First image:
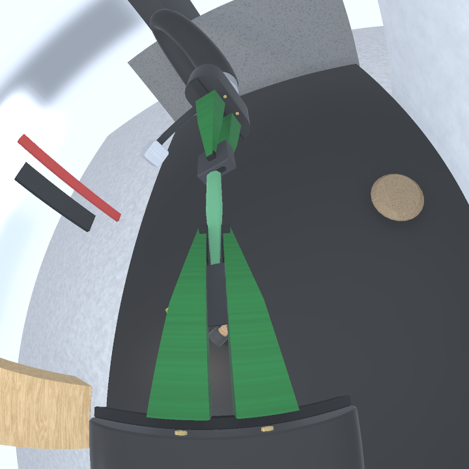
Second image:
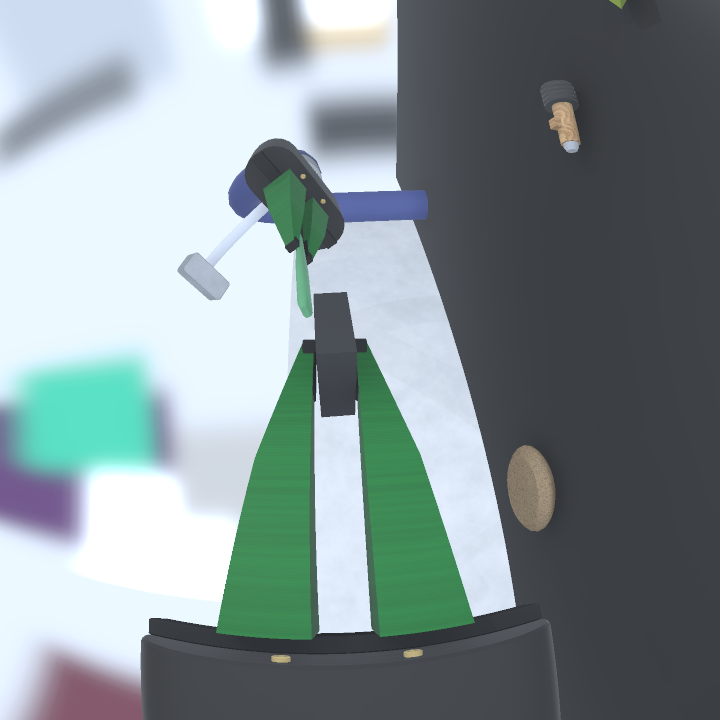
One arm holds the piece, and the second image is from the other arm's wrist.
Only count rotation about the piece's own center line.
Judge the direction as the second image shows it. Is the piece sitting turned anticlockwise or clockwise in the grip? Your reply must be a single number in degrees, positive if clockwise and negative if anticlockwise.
17

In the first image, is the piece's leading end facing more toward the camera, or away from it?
away

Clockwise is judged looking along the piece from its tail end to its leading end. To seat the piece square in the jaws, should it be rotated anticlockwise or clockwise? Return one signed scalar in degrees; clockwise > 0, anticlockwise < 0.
17

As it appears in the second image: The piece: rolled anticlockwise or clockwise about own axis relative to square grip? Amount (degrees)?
clockwise, 17°

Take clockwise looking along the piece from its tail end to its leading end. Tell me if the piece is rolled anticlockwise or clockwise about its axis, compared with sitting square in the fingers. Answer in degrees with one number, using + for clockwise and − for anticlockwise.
-17
